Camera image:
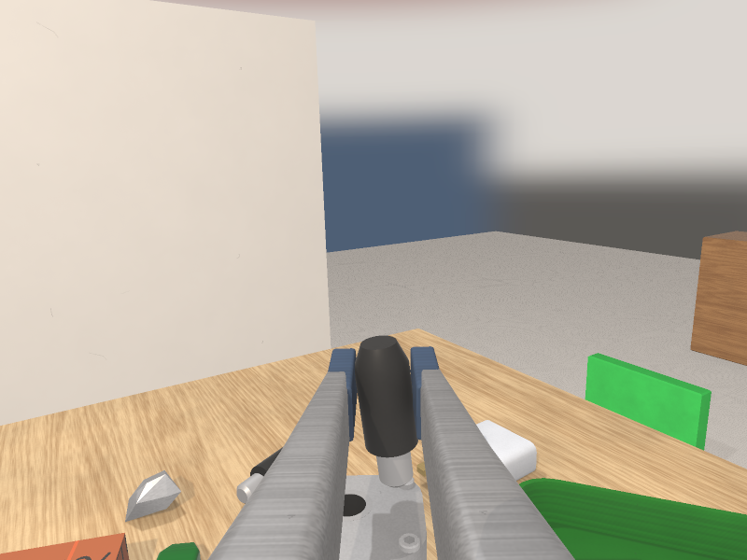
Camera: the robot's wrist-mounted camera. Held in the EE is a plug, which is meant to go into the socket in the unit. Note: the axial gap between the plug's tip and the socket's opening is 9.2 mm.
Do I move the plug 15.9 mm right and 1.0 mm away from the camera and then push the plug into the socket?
No. That move goes the wrong way. Tilt the plug's back end 5.7° right, pivoting on its lower end. Shift the plug 15.9 mm left and 1.0 mm away from the camera. Then push it straight in.
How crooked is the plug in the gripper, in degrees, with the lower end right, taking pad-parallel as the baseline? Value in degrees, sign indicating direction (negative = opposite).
+5.7
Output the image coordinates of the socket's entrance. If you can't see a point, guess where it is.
[348, 505]
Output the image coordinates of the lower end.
[396, 479]
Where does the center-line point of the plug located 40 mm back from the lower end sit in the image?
[381, 366]
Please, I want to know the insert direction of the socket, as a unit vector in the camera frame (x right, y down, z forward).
[0.03, 0.97, 0.22]
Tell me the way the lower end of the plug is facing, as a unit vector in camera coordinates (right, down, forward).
[0.12, 0.96, 0.25]
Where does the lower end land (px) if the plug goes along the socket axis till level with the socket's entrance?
[397, 505]
